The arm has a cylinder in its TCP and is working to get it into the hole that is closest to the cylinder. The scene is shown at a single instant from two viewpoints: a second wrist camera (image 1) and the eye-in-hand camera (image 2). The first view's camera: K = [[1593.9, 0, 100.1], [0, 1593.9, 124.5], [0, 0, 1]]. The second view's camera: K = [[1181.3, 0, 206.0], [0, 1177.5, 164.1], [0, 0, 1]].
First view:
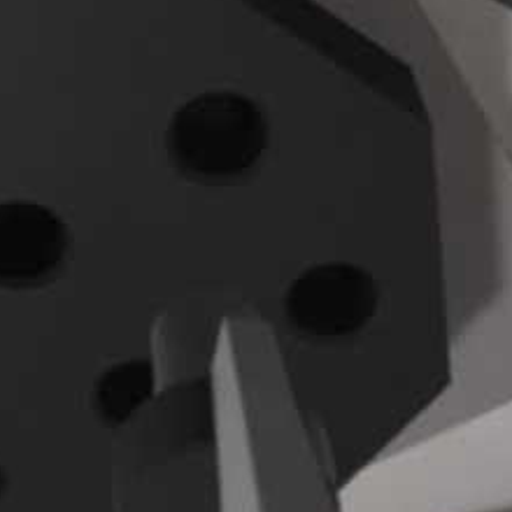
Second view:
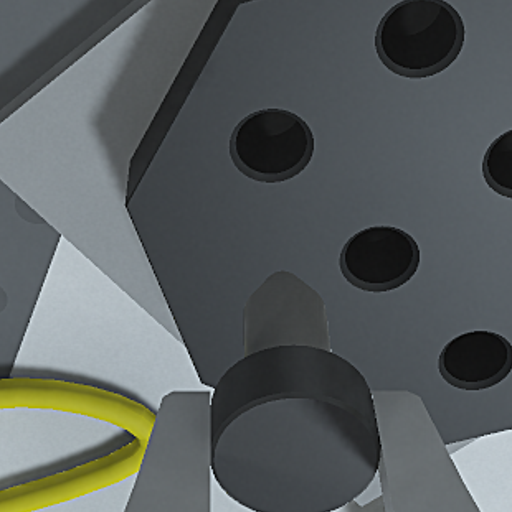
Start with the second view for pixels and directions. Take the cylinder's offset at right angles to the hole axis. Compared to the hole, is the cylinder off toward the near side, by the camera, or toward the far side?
Toward the far side, 4.1 mm.
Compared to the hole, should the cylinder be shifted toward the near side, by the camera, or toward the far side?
Toward the near side, 4.1 mm.
